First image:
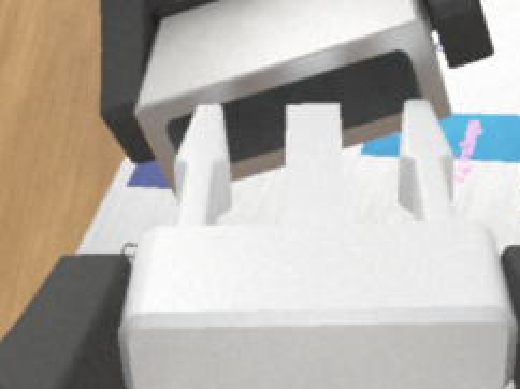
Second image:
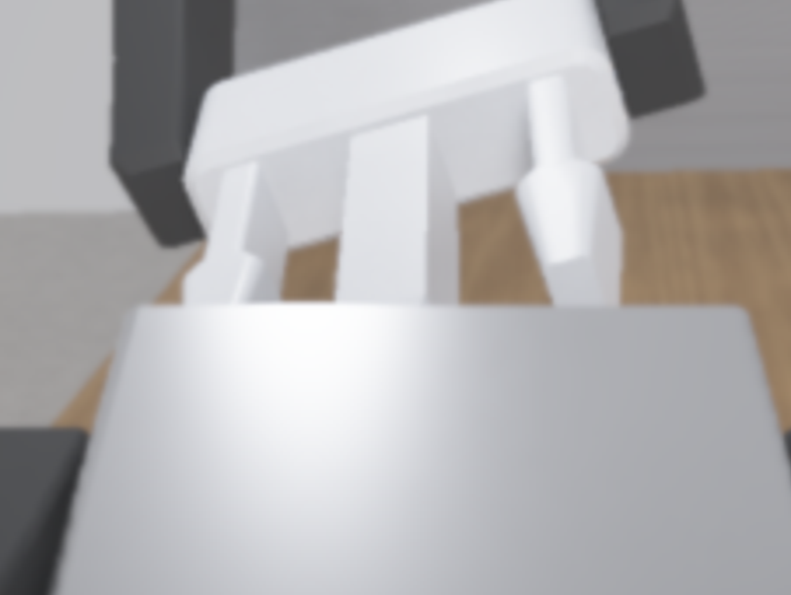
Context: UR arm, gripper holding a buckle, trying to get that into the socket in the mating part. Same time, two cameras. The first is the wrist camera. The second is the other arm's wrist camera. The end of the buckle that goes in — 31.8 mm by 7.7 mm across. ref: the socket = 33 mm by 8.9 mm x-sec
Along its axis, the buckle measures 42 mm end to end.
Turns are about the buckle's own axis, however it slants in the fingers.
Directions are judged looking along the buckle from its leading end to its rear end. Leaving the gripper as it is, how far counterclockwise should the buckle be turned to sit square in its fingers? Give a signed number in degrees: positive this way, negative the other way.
0

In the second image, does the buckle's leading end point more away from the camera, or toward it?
Toward
